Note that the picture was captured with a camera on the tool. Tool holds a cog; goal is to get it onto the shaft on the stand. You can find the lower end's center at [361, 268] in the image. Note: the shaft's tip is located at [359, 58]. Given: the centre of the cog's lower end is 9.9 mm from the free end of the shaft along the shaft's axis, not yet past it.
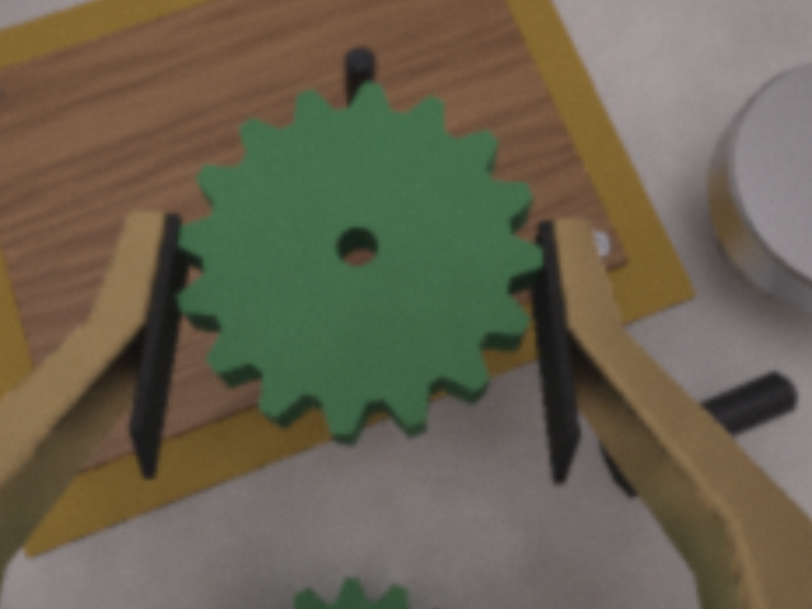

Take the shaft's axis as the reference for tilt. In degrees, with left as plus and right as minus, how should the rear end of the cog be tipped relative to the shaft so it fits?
-3°
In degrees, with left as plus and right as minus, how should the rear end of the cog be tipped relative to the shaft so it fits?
-3°
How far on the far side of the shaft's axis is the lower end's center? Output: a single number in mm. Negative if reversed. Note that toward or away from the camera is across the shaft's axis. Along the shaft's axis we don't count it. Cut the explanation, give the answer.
-36.7
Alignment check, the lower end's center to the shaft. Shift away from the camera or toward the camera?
away
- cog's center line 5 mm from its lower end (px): [359, 256]
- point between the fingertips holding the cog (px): [359, 243]
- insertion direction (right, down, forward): [-0.02, 0.33, 0.94]
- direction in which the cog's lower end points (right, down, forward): [0.03, 0.39, 0.92]
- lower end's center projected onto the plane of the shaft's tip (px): [362, 284]
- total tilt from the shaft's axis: 5°
